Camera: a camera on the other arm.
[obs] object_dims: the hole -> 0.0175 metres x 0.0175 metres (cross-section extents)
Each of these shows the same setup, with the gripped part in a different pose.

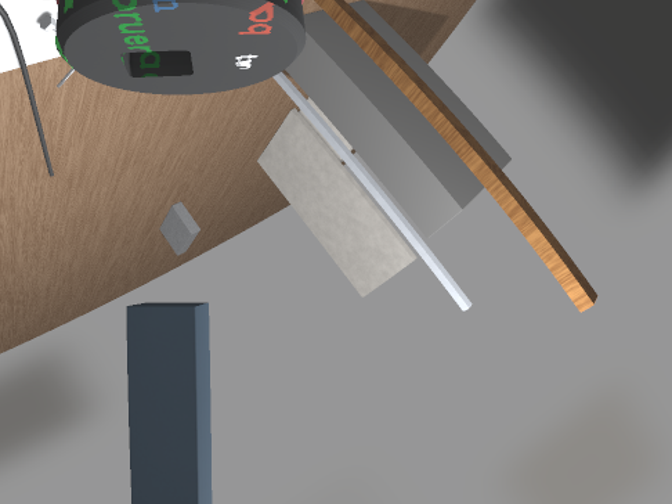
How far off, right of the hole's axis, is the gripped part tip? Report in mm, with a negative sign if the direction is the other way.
2
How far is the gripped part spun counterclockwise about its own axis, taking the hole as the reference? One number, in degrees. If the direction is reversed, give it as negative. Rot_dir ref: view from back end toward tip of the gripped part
10
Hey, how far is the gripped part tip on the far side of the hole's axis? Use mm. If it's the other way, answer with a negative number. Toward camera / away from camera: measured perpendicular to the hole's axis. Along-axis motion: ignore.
-1
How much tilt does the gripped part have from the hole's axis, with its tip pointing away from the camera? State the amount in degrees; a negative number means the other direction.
0
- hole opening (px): (158, 64)
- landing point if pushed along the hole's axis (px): (167, 63)

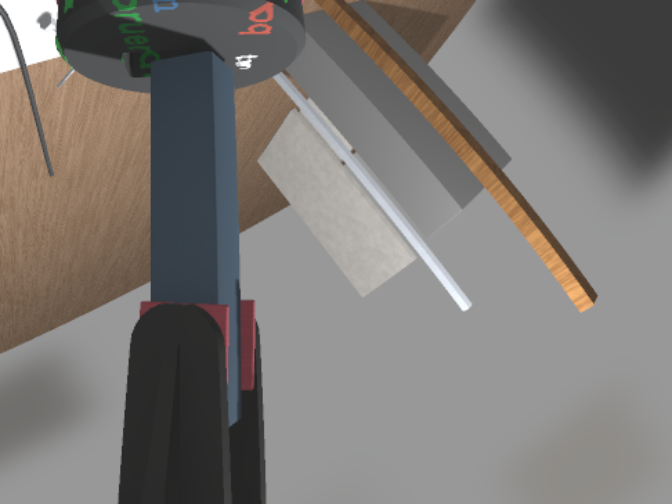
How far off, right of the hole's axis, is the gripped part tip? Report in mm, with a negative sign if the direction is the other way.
9
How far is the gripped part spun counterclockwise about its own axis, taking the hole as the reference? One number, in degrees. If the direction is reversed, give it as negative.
21
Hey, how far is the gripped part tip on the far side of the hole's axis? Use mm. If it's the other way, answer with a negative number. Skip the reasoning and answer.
-5
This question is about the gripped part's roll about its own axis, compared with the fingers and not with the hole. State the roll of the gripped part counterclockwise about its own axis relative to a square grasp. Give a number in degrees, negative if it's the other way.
0
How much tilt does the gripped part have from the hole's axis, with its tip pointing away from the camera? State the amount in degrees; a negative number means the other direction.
0
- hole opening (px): (158, 64)
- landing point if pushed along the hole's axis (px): (193, 57)

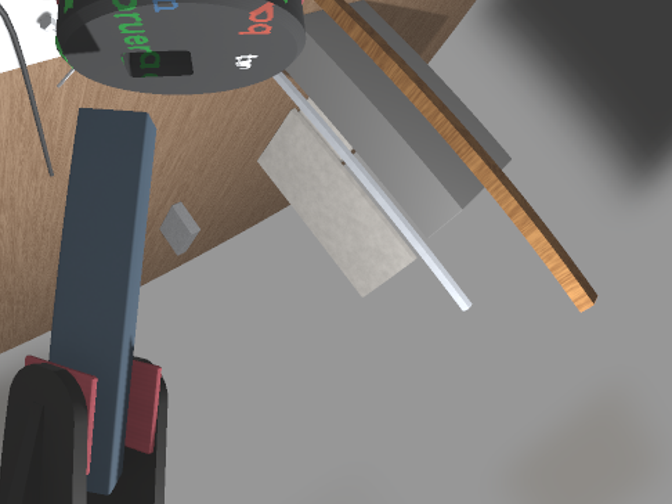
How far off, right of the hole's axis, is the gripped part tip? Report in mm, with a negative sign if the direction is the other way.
-9
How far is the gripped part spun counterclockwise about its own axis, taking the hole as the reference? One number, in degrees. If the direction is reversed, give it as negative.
0
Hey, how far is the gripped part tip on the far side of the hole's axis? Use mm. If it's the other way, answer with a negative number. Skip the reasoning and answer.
-7
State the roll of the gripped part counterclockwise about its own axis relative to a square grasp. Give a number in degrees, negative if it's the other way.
-28
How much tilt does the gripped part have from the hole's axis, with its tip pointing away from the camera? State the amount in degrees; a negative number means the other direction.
-1
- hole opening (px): (158, 64)
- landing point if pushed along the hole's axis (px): (121, 52)

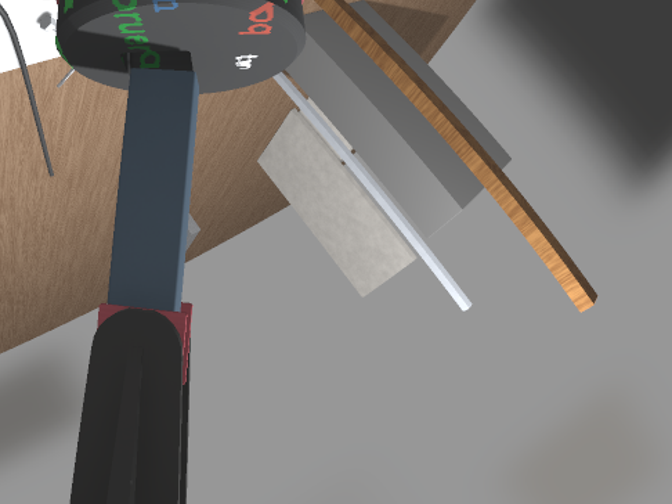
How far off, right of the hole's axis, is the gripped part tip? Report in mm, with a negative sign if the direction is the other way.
2
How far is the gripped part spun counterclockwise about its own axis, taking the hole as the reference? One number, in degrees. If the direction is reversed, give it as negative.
1
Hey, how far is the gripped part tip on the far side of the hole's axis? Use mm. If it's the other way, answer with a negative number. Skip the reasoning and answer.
0
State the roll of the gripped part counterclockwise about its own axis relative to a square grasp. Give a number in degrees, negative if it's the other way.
0
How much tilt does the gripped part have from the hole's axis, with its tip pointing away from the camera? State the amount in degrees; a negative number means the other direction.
-4
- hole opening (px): (158, 64)
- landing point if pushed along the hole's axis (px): (166, 64)

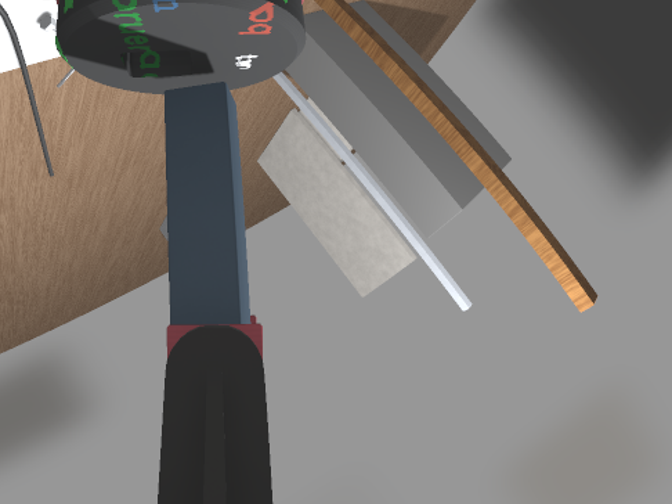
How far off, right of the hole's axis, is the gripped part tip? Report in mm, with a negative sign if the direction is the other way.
11
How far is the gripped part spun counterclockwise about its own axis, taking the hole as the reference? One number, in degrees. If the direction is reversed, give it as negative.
11
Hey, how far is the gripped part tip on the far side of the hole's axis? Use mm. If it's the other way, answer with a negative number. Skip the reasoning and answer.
5
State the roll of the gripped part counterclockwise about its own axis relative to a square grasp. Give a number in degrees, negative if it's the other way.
11
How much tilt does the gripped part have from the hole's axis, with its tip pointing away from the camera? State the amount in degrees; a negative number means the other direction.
6
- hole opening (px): (158, 64)
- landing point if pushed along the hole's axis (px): (200, 70)

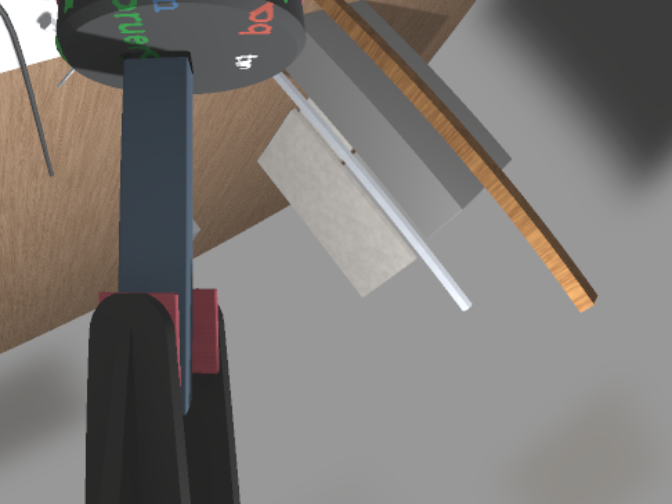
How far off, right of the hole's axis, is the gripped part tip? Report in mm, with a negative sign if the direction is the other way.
0
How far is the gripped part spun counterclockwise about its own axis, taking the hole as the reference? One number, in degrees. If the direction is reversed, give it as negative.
2
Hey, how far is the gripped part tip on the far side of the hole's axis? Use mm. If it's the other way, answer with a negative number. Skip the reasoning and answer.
2
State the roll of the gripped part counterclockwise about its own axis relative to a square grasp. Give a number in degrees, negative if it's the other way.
-20
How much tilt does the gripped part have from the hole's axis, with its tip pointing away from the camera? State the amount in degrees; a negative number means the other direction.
-2
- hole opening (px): (158, 64)
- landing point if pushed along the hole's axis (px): (159, 67)

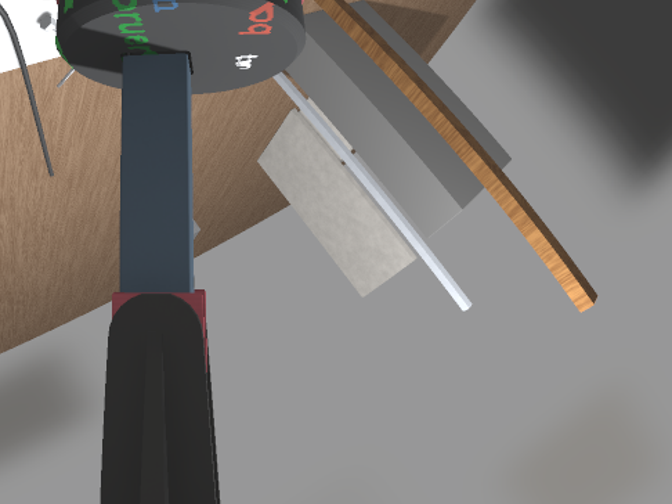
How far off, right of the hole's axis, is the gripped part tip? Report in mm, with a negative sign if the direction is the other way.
0
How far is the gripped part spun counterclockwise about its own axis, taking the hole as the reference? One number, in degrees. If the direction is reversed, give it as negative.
0
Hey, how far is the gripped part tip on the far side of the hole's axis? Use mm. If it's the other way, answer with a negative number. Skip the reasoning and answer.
0
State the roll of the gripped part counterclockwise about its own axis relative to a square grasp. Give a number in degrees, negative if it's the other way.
0
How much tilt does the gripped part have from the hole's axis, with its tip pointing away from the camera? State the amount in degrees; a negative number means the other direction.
0
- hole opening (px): (158, 64)
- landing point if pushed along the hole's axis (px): (158, 64)

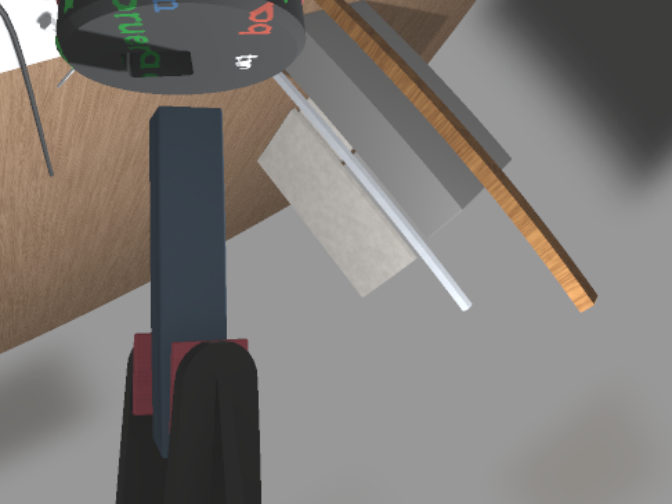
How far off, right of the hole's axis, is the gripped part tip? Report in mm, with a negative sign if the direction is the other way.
7
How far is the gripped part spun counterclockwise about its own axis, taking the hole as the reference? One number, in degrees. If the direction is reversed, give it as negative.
-16
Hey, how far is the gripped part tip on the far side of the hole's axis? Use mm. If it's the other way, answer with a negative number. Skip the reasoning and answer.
3
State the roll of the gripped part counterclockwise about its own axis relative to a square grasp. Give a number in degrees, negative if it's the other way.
17
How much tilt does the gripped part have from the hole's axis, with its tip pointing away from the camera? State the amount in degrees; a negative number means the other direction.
-3
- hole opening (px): (158, 64)
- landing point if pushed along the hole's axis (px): (183, 69)
